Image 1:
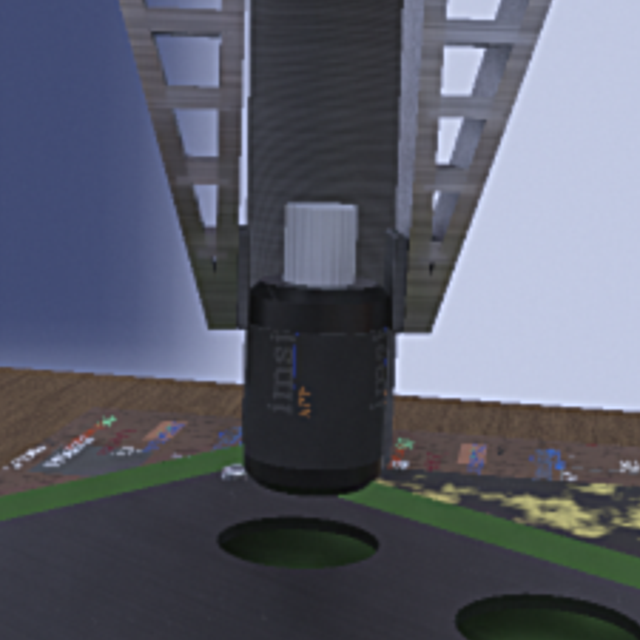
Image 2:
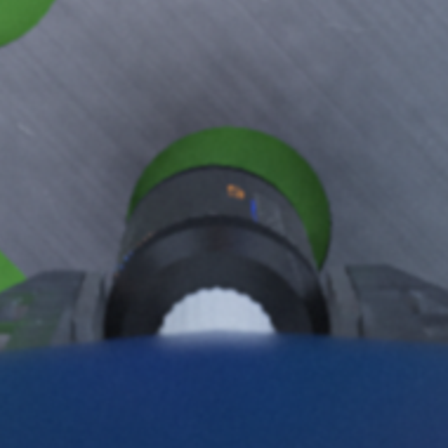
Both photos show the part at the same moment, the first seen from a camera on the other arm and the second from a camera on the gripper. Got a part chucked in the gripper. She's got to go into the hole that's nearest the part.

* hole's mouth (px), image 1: (298, 541)
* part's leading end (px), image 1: (311, 480)
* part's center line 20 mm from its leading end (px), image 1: (316, 360)
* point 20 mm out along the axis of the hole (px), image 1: (302, 422)
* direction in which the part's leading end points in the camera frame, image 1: [-0.03, 0.98, 0.17]
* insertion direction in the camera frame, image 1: [-0.03, 0.98, 0.17]
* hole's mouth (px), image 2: (228, 227)
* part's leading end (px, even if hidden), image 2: (214, 251)
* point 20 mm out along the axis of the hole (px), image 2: (231, 272)
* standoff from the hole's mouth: 10 mm
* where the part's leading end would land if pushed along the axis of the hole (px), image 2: (214, 229)
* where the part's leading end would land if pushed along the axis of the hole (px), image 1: (309, 541)
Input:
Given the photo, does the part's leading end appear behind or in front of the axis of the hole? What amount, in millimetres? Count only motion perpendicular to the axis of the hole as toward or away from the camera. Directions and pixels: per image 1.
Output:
0 mm
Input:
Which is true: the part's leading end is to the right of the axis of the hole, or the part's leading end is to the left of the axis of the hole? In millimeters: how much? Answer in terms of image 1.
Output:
2 mm right
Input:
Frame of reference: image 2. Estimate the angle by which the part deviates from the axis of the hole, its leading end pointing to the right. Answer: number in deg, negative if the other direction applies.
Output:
0
